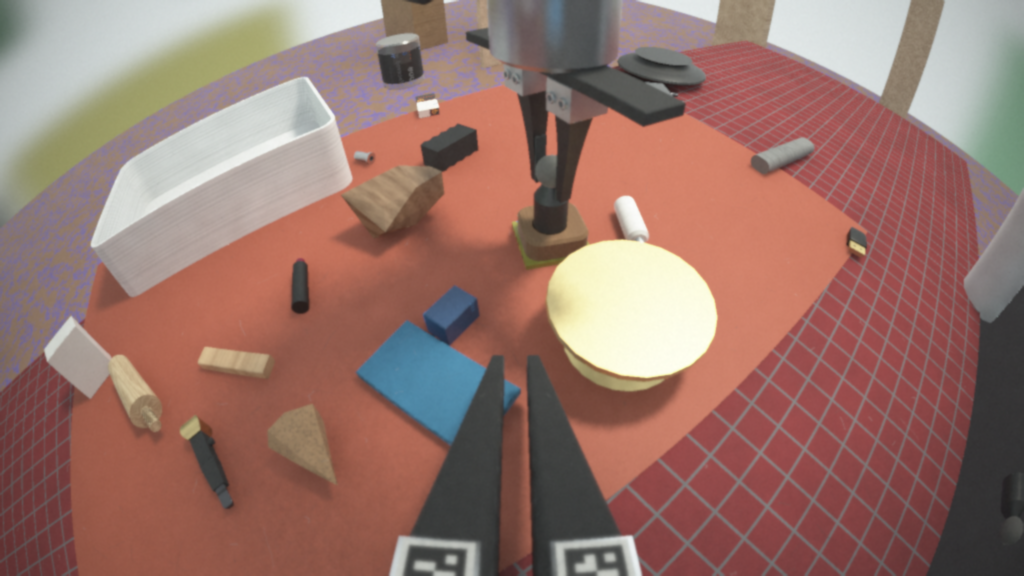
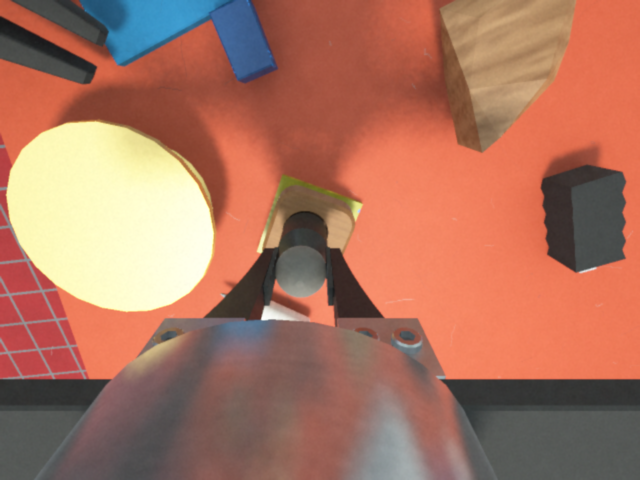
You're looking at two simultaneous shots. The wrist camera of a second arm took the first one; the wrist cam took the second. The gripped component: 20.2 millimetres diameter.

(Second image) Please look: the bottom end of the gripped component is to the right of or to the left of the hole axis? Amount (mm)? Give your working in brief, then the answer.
Leading end at (304, 233), hole at (305, 232)
Gap along the axis ≈ 0.2 mm
Pushed straight in, it lands at (304, 233)
Its miss has a component of 0.7 px left
Scale that way ≈ 2.18 px/mm
Offset = 0.7 / 2.18 = 0.3 mm
Answer: 0.3 mm left
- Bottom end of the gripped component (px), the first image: (550, 223)
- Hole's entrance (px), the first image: (549, 223)
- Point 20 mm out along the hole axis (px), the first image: (550, 196)
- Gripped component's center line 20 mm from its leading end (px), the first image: (551, 196)
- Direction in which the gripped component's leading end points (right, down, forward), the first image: [0.02, 0.66, 0.75]
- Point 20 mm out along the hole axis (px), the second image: (304, 250)
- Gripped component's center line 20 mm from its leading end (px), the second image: (302, 251)
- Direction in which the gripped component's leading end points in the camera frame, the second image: [0.00, -0.36, 0.93]
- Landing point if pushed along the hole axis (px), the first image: (550, 223)
